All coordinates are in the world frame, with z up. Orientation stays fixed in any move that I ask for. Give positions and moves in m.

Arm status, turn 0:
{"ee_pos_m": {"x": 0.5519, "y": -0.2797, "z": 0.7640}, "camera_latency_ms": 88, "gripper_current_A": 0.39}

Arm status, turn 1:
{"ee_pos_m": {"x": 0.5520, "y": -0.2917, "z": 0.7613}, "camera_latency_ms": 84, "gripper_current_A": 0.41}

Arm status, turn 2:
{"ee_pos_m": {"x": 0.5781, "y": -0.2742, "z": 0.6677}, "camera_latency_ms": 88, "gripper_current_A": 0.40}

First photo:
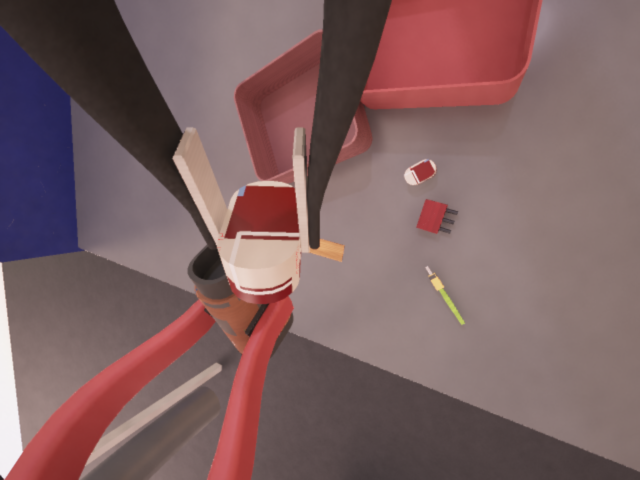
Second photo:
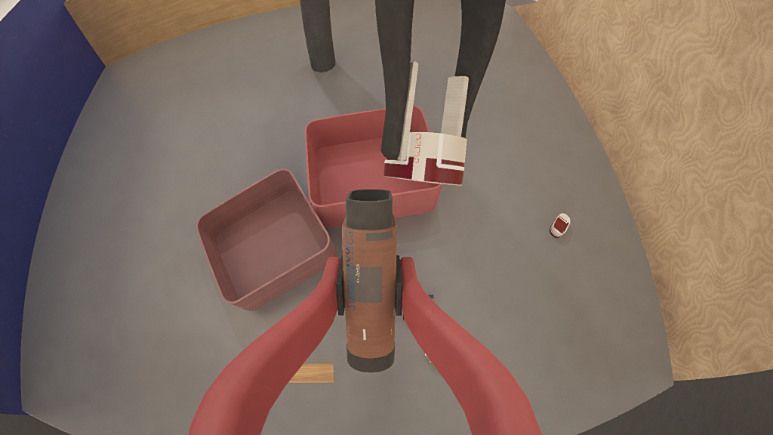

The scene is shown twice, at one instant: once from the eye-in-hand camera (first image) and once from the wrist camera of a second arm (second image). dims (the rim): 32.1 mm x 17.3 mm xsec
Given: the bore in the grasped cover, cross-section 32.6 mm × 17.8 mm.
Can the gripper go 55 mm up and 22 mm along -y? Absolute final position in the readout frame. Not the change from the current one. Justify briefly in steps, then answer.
Now at {"x": 0.5781, "y": -0.2742, "z": 0.6677}
Move by {"x": 0.0000, "y": -0.0220, "z": 0.0550}
x: 0.5781 + 0.0000 = 0.5781
y: -0.2742 - 0.0220 = -0.2962
z: 0.6677 + 0.0550 = 0.7227
Answer: {"x": 0.5781, "y": -0.2962, "z": 0.7227}
